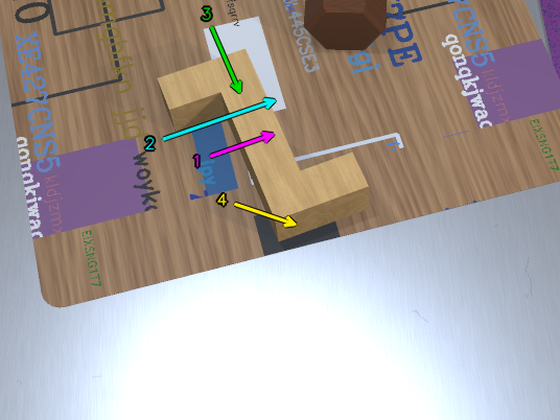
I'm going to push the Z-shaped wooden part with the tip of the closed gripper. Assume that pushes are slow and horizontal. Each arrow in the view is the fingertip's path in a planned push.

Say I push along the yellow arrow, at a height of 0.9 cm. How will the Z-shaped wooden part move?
It slides, and turns counterclockwise by about 10° (seen from above).

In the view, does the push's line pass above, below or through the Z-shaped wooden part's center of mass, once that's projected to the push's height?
Below it

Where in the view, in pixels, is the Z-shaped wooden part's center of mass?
[261, 142]

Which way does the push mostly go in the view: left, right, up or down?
right

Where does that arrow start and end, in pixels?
From [235, 204] to [294, 224]
